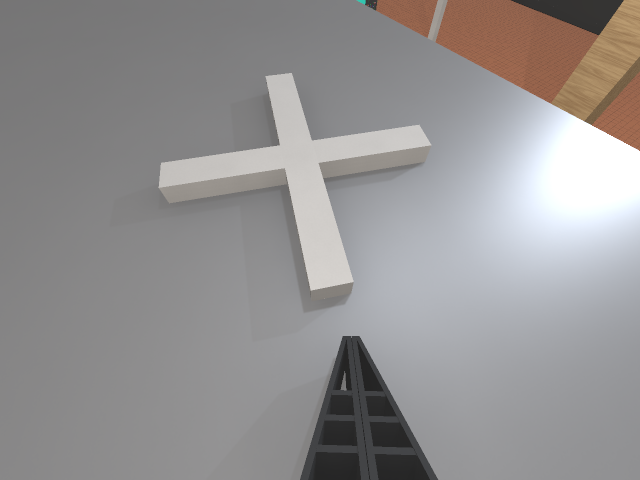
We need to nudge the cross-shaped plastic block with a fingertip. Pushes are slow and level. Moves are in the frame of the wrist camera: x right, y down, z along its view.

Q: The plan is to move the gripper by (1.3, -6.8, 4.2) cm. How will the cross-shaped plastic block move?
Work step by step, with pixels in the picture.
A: The push goes from (350, 351) to (367, 187).
In the picture, it goes mostly up.
The center of mass is at (299, 162).
The push's line passes right of the center of mass.
Pushing up, right of the center of mass, turns it counterclockwise.
Answer: It slides, and turns counterclockwise by about 25° (seen from above).
